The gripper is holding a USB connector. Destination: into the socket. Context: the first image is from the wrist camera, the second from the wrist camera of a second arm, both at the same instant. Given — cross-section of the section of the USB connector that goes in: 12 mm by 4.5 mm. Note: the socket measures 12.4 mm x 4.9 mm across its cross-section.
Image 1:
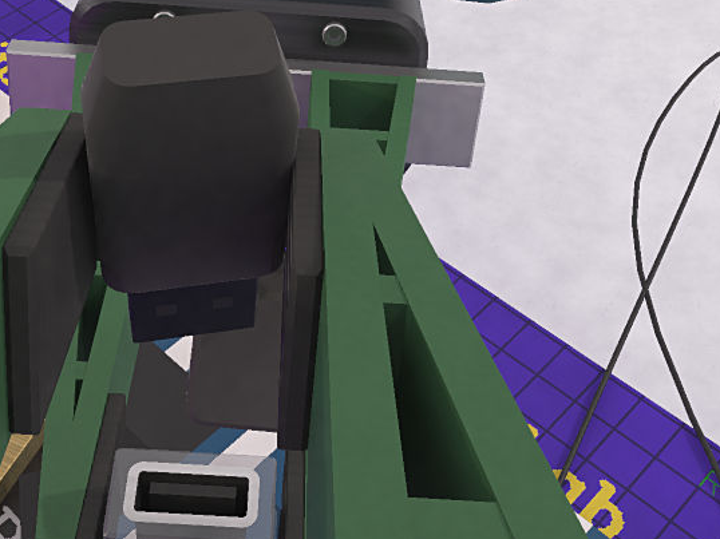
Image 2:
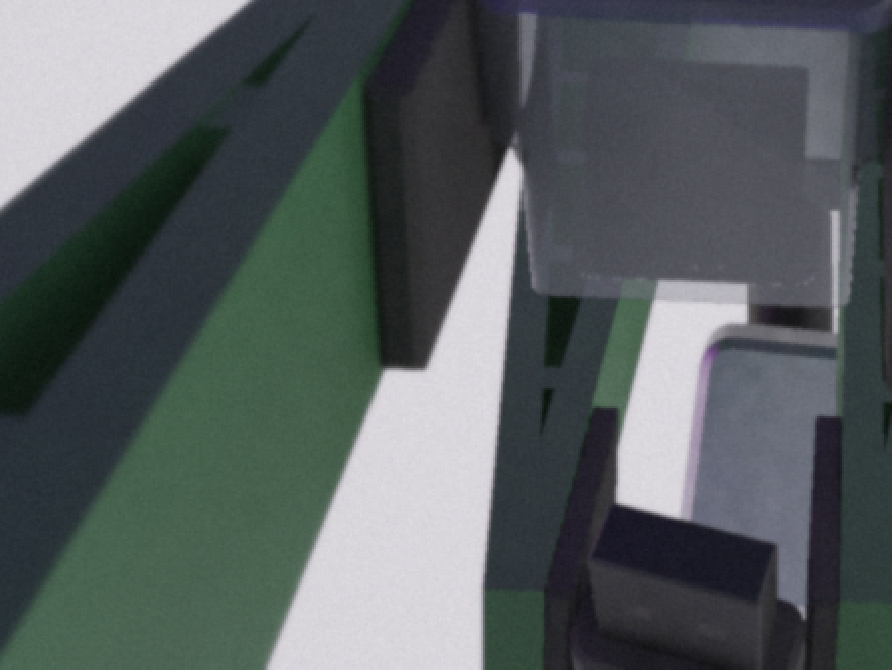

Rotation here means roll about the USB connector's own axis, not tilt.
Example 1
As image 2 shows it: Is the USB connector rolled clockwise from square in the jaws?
Yes
